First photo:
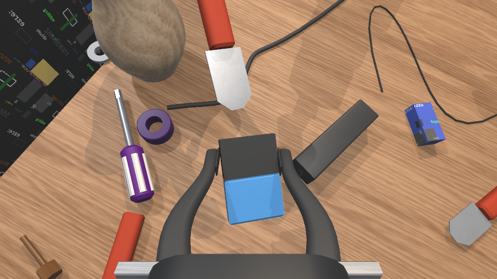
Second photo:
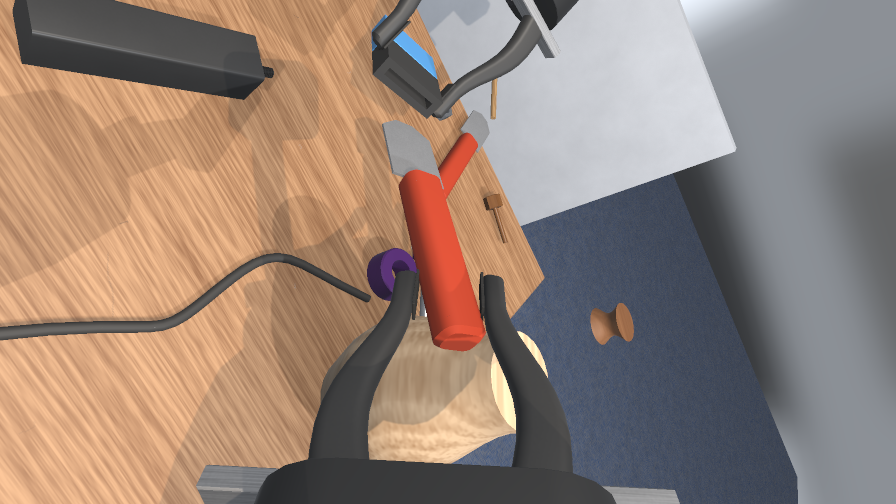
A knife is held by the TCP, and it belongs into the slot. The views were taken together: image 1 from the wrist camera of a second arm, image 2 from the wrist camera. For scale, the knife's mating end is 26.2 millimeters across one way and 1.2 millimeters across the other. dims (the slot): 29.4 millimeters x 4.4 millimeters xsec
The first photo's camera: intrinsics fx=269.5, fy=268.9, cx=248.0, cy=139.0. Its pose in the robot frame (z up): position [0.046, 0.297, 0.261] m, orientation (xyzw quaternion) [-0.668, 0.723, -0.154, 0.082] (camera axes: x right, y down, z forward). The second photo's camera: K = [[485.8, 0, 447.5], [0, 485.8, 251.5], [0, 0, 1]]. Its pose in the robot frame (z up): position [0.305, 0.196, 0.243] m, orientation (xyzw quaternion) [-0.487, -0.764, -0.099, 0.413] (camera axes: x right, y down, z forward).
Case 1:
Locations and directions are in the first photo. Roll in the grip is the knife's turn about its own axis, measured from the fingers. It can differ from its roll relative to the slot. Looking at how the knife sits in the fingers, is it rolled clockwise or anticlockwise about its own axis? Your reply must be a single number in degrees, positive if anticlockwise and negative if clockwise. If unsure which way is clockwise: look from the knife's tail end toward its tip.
-32
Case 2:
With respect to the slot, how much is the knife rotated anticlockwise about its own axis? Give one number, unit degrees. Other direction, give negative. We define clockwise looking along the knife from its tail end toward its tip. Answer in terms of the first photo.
13
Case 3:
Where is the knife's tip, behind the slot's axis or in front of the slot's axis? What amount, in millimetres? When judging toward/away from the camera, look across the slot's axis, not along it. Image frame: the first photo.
behind, 8.0 mm
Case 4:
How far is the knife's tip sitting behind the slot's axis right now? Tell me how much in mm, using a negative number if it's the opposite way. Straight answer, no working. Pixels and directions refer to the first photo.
8.0
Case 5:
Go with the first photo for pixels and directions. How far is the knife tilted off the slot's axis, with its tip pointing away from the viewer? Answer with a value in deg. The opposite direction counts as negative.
1
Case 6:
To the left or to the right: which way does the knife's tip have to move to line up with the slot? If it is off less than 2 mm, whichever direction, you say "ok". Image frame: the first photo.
right
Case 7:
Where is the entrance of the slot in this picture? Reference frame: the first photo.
(246, 136)
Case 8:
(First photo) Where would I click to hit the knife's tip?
(237, 109)
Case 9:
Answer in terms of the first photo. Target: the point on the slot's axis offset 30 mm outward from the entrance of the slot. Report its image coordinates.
(241, 92)
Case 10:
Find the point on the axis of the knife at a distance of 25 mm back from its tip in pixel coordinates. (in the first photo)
(229, 74)
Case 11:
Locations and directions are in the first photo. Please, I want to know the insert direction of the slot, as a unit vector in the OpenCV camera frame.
[0.11, 0.99, 0.04]
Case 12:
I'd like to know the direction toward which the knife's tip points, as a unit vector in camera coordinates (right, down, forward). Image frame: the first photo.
[0.24, 0.97, 0.06]
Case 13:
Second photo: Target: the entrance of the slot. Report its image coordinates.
(408, 89)
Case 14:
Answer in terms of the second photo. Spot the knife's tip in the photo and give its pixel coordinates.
(403, 123)
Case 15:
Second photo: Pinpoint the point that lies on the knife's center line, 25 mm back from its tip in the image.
(412, 155)
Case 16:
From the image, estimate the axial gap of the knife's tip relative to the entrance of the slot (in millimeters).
19.6 mm
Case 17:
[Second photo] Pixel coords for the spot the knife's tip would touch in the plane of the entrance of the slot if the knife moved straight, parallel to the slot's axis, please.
(401, 103)
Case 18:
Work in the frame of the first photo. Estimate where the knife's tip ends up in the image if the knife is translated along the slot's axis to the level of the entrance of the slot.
(240, 136)
